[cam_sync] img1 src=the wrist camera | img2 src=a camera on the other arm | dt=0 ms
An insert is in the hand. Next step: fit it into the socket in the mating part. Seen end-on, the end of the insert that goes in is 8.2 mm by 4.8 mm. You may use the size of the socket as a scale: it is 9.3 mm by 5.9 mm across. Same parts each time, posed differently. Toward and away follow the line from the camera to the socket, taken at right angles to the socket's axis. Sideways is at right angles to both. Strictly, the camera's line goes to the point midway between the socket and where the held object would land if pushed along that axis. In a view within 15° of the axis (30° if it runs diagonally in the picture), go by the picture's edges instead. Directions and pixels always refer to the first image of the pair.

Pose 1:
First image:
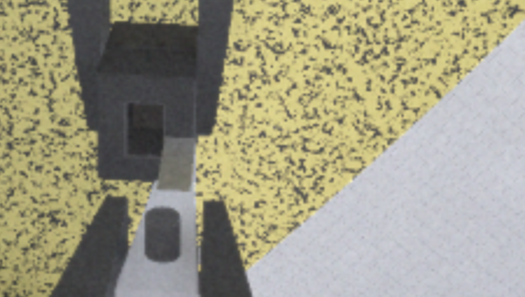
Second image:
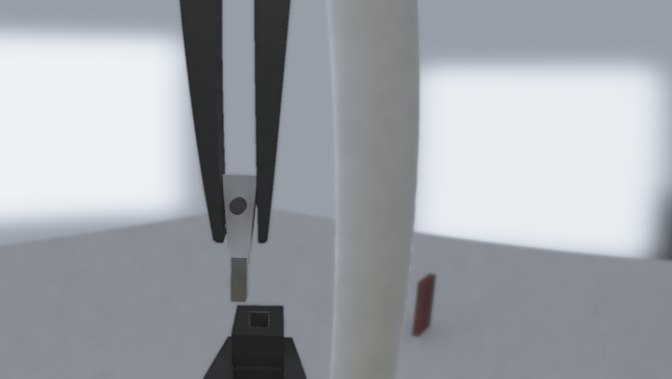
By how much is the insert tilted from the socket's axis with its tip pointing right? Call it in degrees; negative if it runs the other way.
0

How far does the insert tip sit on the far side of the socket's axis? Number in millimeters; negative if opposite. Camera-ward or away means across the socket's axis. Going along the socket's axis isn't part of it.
0.5

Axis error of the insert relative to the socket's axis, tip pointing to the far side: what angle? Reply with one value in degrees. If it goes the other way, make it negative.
-8

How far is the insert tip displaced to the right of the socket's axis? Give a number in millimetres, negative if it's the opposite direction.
6.2

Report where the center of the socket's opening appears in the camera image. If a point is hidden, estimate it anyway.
x=144, y=131

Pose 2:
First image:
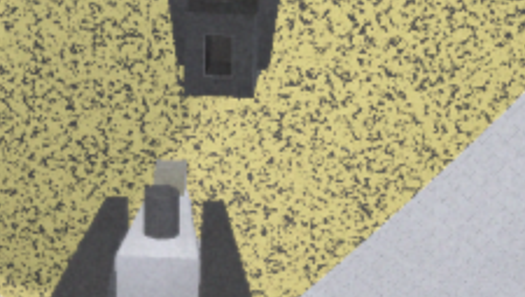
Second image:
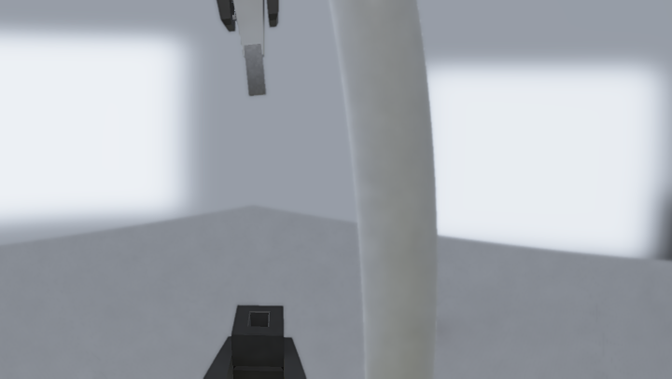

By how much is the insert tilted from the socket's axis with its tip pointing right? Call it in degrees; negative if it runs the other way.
-6

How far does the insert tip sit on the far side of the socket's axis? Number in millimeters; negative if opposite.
1.5

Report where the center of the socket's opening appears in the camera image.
x=218, y=56

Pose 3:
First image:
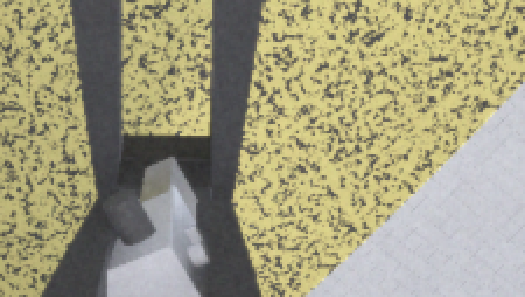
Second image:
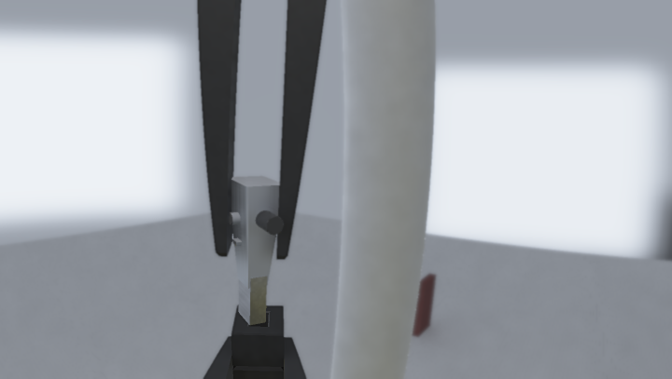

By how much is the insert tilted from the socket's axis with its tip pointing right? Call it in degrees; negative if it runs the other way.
2

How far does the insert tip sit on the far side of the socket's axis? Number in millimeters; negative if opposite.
-14.1

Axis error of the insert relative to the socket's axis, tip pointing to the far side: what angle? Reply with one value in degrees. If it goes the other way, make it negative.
-1

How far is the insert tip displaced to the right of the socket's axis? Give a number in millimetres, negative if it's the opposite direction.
0.9

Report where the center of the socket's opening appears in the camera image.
x=164, y=239

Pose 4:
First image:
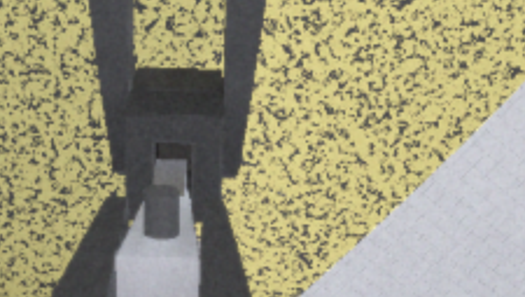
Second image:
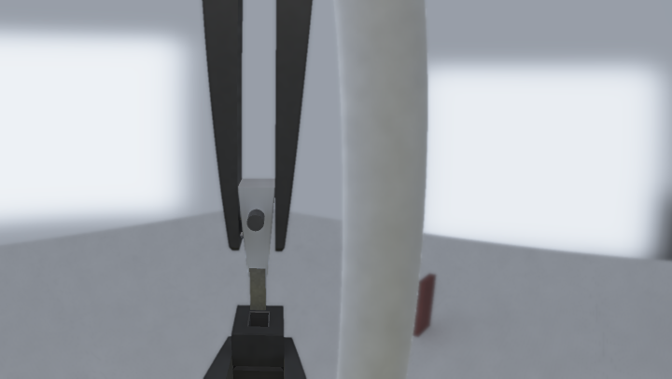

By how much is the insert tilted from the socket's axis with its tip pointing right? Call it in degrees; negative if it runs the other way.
0

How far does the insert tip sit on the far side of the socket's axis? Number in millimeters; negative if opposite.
0.0

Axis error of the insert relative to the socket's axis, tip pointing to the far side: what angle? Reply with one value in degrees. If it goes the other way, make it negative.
0

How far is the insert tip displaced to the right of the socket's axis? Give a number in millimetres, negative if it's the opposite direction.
0.0

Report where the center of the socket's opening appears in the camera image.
x=173, y=170
